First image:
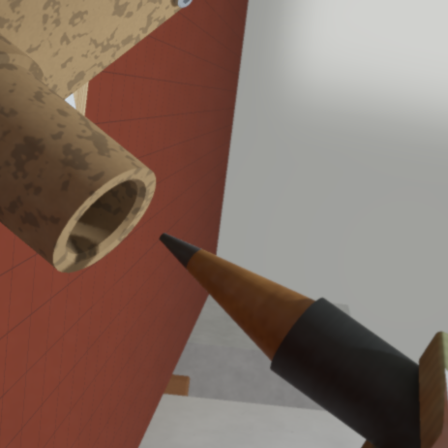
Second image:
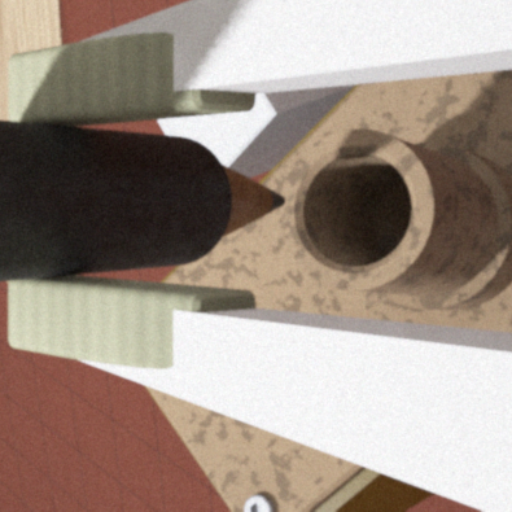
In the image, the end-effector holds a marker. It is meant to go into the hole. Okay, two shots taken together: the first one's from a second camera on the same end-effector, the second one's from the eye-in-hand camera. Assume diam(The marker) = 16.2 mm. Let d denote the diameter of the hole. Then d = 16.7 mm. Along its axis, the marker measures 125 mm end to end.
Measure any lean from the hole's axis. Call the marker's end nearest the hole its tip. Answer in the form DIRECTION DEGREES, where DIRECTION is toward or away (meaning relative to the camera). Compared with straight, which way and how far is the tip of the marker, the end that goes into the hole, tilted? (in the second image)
away 3

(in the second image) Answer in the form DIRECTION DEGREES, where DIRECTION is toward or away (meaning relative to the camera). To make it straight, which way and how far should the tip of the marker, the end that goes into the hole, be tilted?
toward 3

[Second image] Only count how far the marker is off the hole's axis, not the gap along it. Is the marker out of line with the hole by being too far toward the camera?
No

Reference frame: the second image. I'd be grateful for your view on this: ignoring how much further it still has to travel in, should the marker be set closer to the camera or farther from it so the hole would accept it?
closer
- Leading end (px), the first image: [162, 236]
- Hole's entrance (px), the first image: [107, 220]
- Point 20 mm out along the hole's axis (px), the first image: [192, 291]
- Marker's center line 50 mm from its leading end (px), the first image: [377, 391]
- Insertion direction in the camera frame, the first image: [-0.78, -0.62, 0.06]
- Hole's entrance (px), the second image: [353, 209]
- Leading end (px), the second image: [280, 200]
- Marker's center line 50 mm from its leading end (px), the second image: [95, 200]
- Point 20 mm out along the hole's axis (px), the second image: [293, 195]
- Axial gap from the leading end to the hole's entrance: 6.8 mm
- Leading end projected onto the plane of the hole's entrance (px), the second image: [300, 205]
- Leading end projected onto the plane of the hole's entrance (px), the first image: [134, 213]
